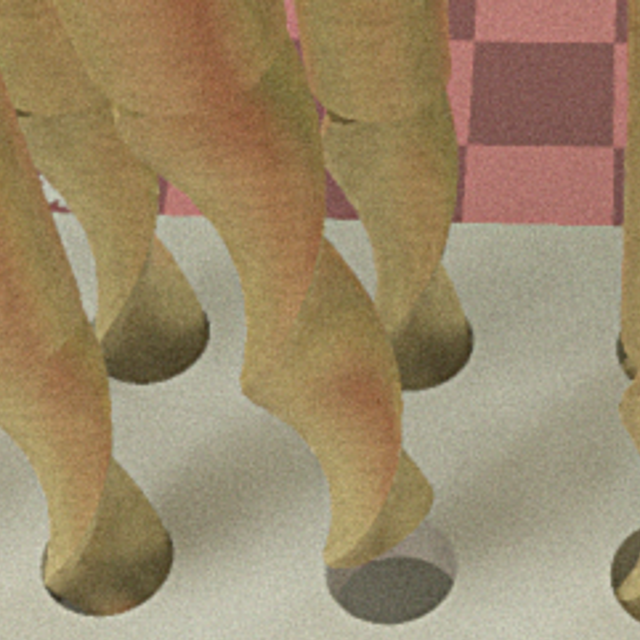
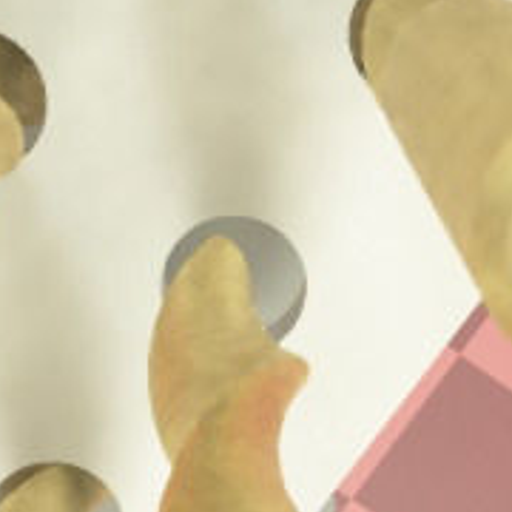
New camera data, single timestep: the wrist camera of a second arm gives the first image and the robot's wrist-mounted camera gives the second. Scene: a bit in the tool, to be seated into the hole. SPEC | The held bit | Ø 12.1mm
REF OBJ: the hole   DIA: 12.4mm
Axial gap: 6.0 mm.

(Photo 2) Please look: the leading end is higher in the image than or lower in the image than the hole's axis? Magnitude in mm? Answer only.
lower, 0.1 mm

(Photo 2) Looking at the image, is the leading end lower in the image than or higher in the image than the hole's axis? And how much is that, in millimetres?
lower, 0.1 mm

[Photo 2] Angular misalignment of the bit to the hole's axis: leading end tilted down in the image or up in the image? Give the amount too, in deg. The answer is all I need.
up, 7°

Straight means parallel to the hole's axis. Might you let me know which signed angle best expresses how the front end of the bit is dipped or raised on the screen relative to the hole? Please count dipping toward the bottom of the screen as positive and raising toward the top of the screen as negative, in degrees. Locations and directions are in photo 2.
-7°
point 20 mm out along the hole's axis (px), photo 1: x=370, y=441
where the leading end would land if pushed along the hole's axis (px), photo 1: x=384, y=560
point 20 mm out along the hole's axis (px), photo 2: x=232, y=347

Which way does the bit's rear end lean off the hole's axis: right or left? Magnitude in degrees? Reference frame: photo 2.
right, 3°

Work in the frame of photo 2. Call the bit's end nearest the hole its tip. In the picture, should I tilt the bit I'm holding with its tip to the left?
No
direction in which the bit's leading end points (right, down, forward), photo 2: [-0.12, -0.33, 0.94]
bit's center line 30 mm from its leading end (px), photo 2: x=240, y=465
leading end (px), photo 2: x=221, y=304
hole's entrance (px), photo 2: x=234, y=287
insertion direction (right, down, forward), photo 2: [-0.07, -0.20, 0.98]
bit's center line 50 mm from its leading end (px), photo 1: x=244, y=183
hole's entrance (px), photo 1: x=391, y=567
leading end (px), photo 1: x=378, y=525
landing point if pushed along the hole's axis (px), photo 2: x=222, y=288
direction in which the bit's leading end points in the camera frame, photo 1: [0.08, 0.38, 0.92]

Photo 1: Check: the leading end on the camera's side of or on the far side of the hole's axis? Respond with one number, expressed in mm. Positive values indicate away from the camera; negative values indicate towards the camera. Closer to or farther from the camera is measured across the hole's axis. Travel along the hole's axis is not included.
0.9
